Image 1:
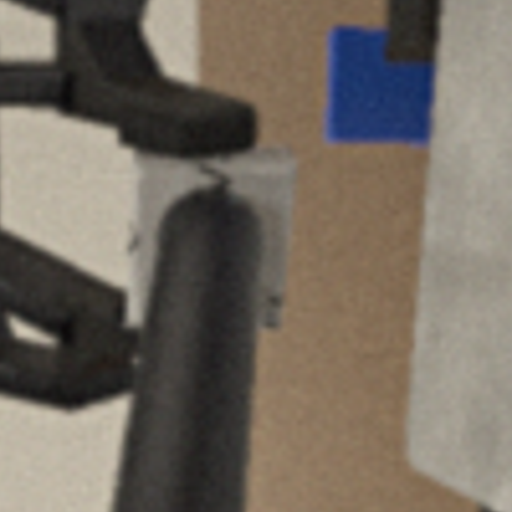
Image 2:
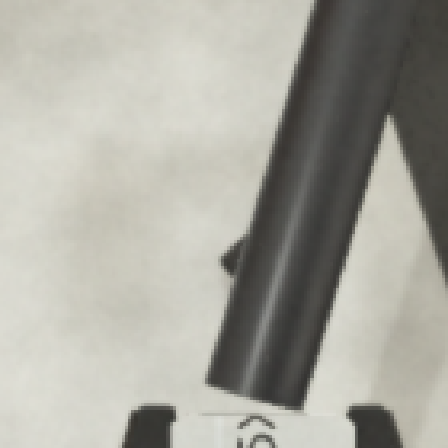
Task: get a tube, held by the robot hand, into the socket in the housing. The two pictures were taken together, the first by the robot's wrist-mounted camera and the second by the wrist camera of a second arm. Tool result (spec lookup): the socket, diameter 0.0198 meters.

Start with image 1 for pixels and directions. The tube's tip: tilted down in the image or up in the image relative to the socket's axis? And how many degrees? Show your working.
Tip at [210, 246]
50 mm back along its center line: [188, 423]
If it were straight, that would be at [219, 339]
The difference has a component of 89.3 px down in the image
At about 6.51 px/mm, that's 89.3 / 6.51 = 13.7 mm
Its rear end leans asin(13.7 / 50) = 16° that way, so its tip points up in the image
Final answer: Up, 16 degrees
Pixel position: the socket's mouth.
[210, 243]
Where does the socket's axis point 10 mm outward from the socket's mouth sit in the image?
[211, 258]
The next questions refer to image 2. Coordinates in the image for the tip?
[253, 397]
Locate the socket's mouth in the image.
[254, 415]
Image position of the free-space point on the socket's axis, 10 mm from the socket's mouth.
[254, 360]
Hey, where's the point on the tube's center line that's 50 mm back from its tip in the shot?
[328, 134]
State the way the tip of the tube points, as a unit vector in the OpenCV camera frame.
[-0.28, 0.96, 0.00]
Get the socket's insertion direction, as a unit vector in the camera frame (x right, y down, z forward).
[0.00, 1.00, -0.07]
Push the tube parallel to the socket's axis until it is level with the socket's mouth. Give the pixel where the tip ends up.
[253, 415]
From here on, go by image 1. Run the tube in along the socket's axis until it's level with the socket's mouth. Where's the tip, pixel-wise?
[209, 241]
